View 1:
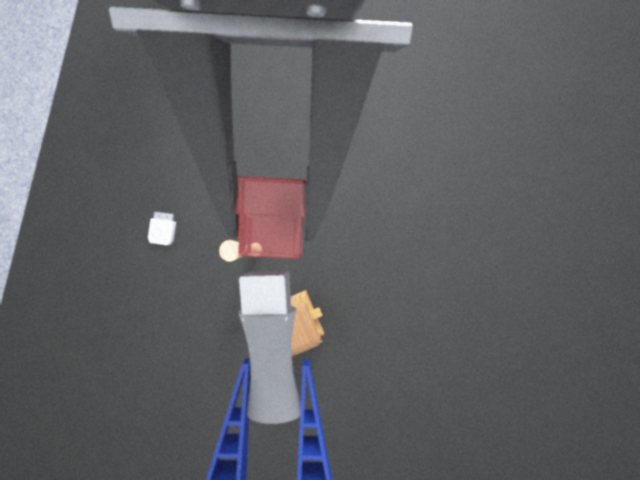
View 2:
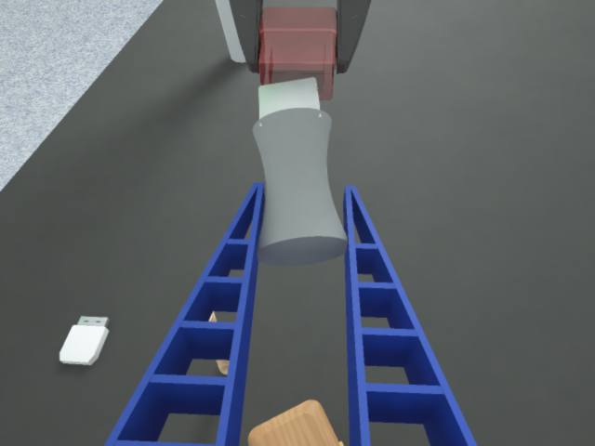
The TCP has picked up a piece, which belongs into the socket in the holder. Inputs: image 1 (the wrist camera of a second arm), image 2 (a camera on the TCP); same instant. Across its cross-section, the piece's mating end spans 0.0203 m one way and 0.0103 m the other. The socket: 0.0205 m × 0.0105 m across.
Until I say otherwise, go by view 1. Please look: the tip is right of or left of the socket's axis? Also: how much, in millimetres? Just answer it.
left, 3 mm
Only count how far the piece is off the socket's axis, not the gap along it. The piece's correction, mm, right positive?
3 mm
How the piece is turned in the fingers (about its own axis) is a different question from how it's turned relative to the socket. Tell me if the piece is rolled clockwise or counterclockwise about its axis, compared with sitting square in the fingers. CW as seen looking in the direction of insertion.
counterclockwise
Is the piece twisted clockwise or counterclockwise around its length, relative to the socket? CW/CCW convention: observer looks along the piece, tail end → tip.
counterclockwise
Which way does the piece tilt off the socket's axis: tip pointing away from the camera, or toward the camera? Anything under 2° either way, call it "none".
none
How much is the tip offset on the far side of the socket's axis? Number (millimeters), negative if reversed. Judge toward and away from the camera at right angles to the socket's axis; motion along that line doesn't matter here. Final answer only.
-2
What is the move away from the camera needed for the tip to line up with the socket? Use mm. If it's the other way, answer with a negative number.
+2
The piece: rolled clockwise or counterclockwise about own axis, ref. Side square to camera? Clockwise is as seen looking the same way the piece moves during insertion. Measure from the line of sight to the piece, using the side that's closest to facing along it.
counterclockwise
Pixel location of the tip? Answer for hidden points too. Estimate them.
(264, 273)
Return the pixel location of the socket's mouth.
(271, 254)
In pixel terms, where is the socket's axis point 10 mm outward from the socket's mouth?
(270, 276)
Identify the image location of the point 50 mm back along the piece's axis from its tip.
(272, 379)
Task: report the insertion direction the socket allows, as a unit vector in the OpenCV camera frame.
[0.05, -1.00, -0.04]
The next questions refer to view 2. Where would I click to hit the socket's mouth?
(296, 82)
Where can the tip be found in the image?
(289, 92)
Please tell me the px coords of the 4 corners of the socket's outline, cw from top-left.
(268, 70), (324, 70), (323, 94), (270, 93)
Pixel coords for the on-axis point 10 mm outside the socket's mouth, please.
(295, 100)
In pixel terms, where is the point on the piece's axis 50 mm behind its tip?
(298, 206)
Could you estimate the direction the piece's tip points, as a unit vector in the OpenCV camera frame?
[-0.07, -0.84, 0.54]
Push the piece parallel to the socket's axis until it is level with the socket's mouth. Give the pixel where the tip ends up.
(290, 77)
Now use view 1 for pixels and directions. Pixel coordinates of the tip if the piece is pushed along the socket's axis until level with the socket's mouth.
(265, 255)
